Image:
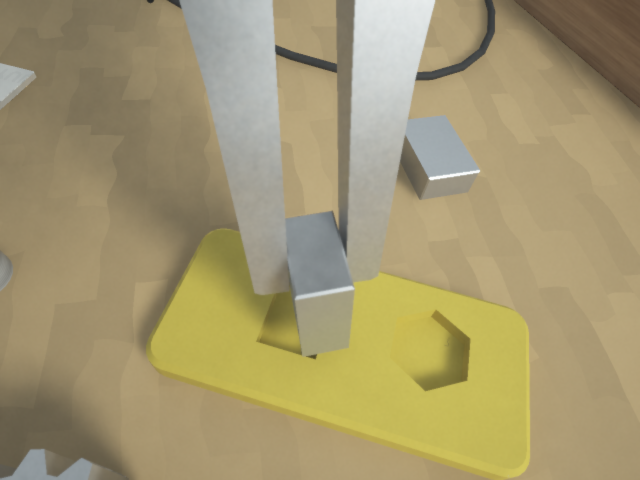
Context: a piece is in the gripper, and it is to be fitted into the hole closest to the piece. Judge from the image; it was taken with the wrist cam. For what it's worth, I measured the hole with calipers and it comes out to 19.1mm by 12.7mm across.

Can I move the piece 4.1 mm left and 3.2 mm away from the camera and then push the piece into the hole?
Not yet. Tilt the piece's upper end 6° right, pivoting on its lower end. Turn it 27° clockwise, as seen from its upper end. Then make that move, and guide it straight in.
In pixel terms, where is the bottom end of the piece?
(318, 316)
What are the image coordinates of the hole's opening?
(299, 309)
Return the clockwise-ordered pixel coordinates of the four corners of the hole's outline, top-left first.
(285, 265), (338, 280), (315, 359), (256, 341)
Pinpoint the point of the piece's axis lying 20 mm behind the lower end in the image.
(315, 263)
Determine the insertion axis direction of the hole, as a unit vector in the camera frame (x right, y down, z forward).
[-0.08, 0.57, 0.82]
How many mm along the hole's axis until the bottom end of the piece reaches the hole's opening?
4.6 mm
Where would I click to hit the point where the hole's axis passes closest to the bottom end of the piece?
(300, 299)
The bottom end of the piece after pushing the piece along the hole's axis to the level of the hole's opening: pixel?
(316, 326)
